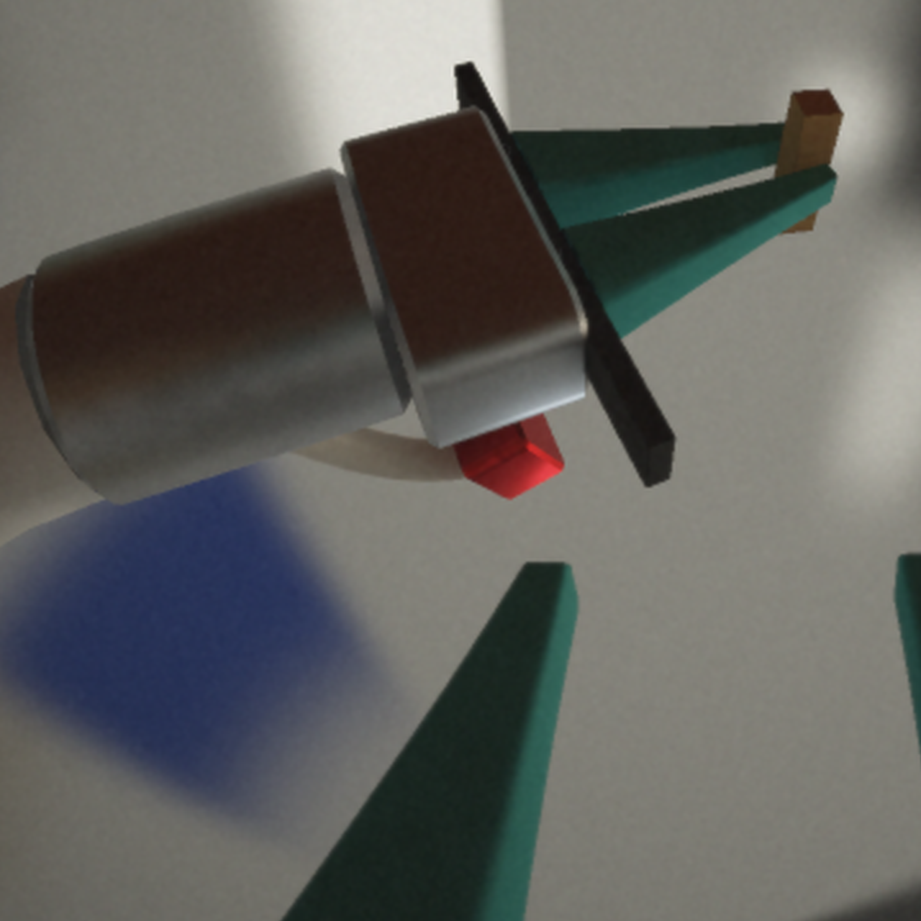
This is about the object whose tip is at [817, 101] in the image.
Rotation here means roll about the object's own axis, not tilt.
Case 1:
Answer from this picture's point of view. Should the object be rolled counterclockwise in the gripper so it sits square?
Yes
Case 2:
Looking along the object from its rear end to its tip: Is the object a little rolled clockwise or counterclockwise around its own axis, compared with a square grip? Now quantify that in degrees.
Counterclockwise, 12.9°
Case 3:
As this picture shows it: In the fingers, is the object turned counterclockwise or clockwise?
Clockwise
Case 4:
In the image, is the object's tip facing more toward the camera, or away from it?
Toward
